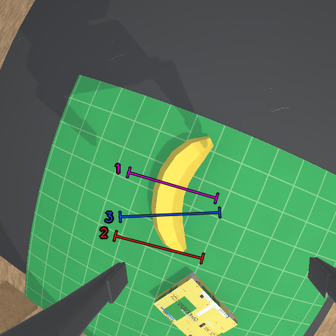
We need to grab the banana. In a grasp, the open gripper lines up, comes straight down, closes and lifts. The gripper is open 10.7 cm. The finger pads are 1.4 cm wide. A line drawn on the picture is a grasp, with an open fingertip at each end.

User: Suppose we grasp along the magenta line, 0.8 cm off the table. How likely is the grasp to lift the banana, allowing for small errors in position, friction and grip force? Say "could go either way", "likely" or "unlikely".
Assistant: likely
